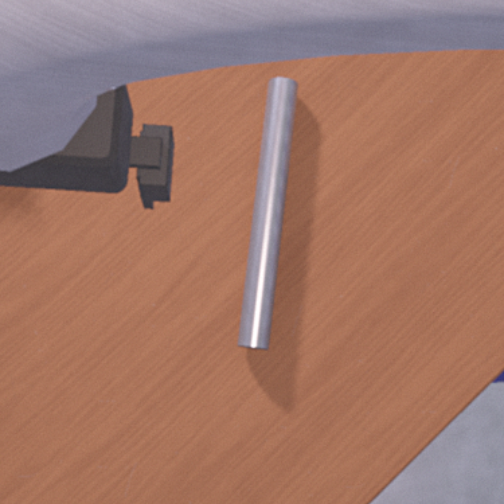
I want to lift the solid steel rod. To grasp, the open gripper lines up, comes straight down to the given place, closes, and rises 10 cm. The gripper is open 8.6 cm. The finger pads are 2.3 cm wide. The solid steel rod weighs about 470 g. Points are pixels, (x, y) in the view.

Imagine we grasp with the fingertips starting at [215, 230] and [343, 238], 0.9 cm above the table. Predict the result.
It's held firmly, and lifts cleanly.
